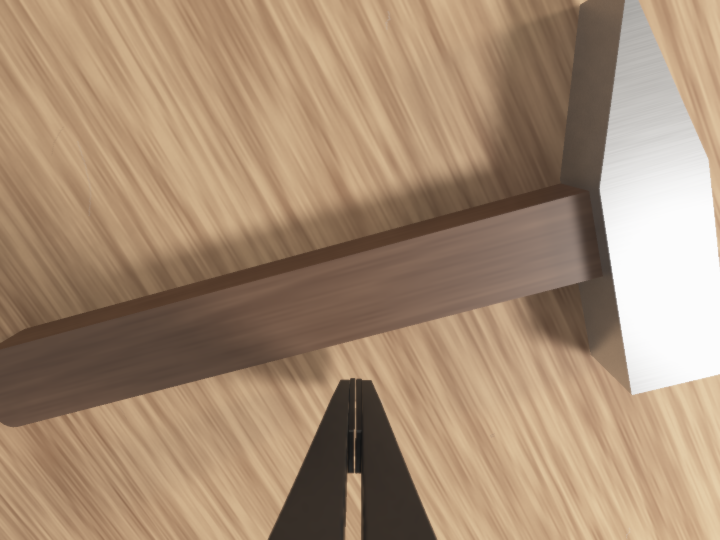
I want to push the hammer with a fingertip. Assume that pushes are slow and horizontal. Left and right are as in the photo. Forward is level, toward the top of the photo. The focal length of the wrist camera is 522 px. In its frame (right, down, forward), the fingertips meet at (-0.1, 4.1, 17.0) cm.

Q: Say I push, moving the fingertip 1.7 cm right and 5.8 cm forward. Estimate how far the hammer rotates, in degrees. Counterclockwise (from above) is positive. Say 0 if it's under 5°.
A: -28

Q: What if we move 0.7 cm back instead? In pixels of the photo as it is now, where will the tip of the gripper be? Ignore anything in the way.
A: (355, 415)

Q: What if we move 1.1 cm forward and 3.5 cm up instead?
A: (354, 424)

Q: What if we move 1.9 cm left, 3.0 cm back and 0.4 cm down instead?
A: (300, 467)
